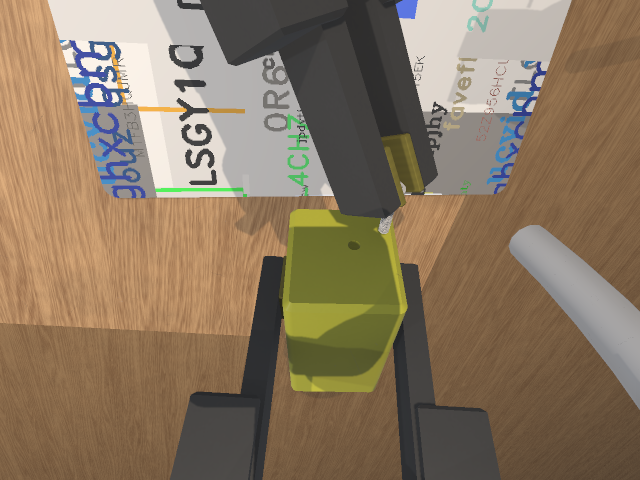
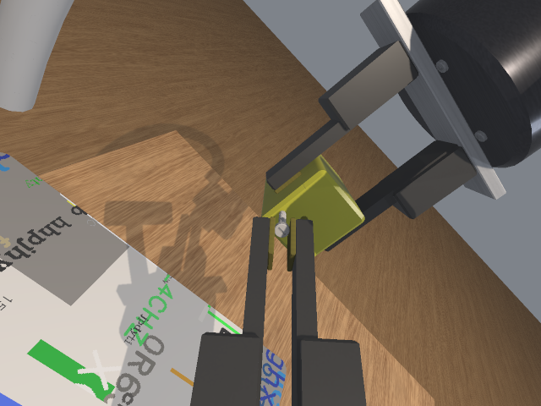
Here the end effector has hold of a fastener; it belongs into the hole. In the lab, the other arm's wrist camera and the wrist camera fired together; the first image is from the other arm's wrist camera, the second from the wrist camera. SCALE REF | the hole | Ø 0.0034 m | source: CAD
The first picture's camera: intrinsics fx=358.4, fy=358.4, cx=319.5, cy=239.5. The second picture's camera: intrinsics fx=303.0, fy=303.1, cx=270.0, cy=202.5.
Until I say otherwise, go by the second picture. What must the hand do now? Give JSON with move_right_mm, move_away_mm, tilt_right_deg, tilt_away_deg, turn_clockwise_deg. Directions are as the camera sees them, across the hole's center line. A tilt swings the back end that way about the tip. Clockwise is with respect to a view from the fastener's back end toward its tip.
{"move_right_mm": 8.7, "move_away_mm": 4.2, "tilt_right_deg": 2, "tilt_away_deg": 1, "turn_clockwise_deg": 0}
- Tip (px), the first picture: (383, 230)
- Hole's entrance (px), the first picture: (354, 245)
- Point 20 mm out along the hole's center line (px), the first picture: (362, 189)
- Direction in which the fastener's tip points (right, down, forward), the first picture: [-0.05, 0.67, 0.74]
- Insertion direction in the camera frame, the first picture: [-0.02, 0.66, 0.75]
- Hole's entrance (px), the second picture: (304, 219)
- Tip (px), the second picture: (282, 213)
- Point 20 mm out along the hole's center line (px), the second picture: (308, 243)
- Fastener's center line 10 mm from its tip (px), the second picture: (282, 224)
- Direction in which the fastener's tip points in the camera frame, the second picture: [0.05, -0.38, 0.93]
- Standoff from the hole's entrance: 1 mm
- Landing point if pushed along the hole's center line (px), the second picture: (282, 212)
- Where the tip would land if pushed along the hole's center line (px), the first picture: (382, 232)
